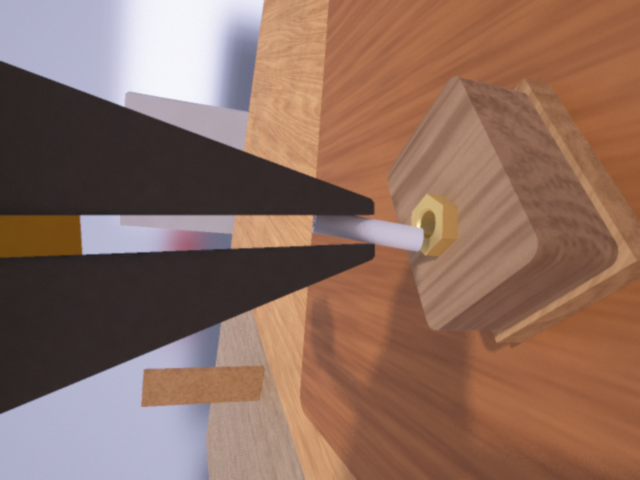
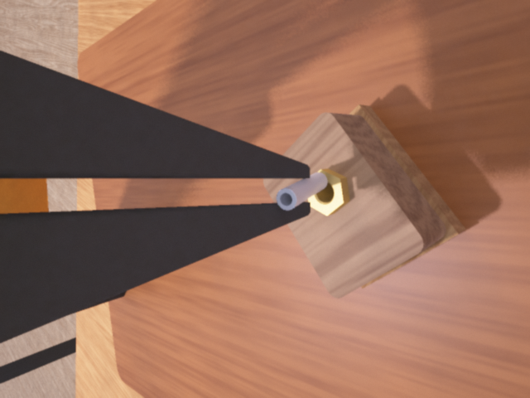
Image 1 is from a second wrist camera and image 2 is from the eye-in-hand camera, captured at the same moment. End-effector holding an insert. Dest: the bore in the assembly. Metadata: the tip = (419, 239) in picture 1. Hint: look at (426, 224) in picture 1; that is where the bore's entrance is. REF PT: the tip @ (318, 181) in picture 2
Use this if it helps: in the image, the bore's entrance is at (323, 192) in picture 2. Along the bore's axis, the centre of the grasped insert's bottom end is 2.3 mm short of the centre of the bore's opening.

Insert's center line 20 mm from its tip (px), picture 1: (353, 227)
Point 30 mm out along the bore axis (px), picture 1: (333, 215)
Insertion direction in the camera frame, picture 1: [0.94, 0.07, 0.34]
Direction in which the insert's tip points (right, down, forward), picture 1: [0.98, 0.17, 0.10]
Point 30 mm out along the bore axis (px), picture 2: (274, 203)
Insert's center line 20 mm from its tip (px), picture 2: (299, 191)
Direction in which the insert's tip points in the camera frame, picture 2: [0.45, -0.22, 0.86]
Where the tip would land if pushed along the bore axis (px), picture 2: (321, 180)
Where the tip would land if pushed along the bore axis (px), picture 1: (425, 240)
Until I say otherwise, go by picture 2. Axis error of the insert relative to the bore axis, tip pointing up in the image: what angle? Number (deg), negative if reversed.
+8
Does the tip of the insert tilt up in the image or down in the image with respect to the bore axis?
Up
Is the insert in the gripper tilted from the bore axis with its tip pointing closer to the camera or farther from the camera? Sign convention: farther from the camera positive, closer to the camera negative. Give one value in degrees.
+14
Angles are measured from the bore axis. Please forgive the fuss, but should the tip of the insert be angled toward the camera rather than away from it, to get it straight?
Yes
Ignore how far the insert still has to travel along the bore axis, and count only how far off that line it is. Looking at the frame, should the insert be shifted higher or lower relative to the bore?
Lower
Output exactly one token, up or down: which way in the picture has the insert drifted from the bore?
up
